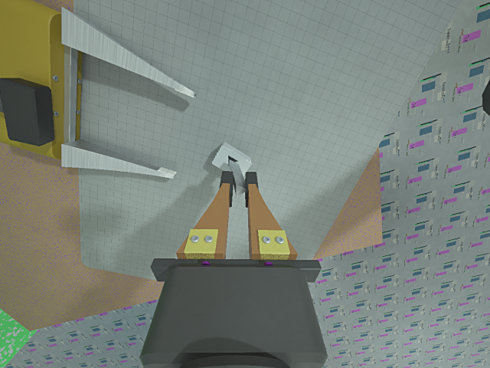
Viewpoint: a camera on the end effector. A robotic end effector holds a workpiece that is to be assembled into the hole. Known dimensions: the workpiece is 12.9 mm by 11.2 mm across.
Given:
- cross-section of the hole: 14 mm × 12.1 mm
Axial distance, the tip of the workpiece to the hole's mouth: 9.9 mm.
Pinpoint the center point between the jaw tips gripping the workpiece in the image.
[239, 178]
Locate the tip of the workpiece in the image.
[232, 164]
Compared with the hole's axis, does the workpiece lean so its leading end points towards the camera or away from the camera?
towards
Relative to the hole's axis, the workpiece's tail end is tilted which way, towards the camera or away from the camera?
away
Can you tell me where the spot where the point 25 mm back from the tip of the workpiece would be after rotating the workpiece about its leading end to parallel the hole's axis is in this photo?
[231, 171]
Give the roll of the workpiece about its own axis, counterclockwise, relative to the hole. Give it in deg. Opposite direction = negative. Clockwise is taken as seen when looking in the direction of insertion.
2.3
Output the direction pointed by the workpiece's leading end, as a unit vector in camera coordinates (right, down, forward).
[-0.17, -0.45, 0.88]
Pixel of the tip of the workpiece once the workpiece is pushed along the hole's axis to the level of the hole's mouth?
[232, 162]
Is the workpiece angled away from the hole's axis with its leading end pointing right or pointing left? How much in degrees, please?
9.0 deg left
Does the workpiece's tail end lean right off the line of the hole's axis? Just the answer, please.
yes
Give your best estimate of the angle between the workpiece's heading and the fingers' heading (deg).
12.5
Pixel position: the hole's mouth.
[231, 161]
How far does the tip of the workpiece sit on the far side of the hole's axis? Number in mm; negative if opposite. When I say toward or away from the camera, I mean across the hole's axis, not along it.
1.1
